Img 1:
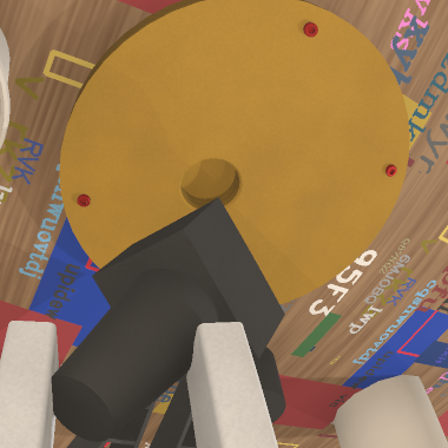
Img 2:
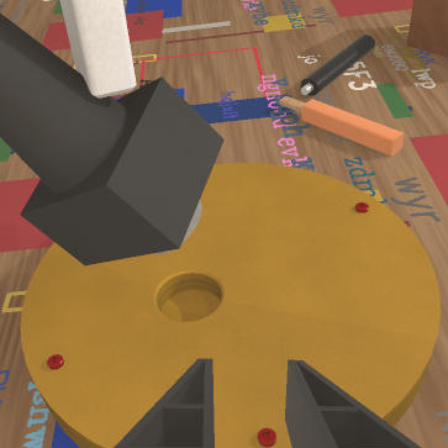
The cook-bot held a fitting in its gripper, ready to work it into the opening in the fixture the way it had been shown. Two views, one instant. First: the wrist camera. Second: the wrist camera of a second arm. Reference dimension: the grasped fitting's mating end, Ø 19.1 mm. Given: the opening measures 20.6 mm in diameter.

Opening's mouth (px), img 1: (210, 186)
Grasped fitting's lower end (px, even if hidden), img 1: (216, 266)
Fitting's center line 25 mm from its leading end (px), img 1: (180, 306)
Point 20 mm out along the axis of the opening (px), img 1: (220, 220)
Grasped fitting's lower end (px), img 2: (174, 225)
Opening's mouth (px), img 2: (188, 294)
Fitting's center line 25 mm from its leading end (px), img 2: (104, 163)
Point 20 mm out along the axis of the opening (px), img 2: (180, 246)
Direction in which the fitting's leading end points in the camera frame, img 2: [0.62, 0.54, 0.57]
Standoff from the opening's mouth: 33.8 mm
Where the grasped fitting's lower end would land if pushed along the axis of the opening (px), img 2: (190, 311)
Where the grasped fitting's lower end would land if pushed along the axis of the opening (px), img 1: (202, 202)
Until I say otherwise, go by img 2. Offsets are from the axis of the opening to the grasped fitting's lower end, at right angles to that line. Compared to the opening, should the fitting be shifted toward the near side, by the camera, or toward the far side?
Toward the far side, 6.9 mm.
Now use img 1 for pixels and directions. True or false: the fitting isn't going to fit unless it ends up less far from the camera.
True
